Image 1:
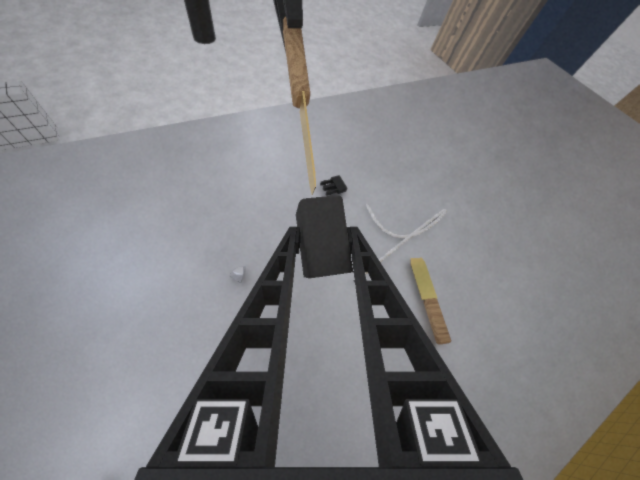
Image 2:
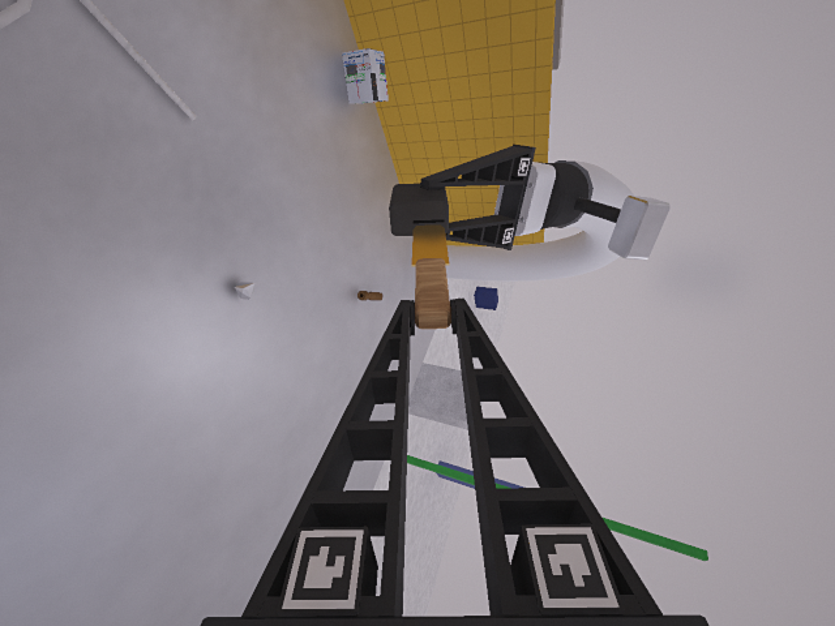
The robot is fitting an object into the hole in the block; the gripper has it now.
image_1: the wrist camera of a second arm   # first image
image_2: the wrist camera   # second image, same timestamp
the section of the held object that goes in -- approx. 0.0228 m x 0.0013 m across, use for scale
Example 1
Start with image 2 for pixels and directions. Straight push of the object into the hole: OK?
Yes. It's lined up and straight, so push it straight in.
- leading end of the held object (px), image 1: (313, 191)
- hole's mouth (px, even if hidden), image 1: (315, 202)
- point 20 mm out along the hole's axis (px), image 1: (311, 172)
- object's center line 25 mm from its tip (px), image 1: (308, 154)
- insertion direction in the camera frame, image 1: [0.13, 0.99, -0.09]
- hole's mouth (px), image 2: (428, 221)
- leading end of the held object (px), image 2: (428, 225)
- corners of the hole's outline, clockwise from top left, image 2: (412, 220), (444, 219), (444, 222), (412, 223)
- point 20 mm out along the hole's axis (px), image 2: (428, 232)
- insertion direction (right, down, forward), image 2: [0.01, -0.59, 0.81]
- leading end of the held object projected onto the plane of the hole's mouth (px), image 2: (428, 221)
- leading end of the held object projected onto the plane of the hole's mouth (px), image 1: (315, 202)
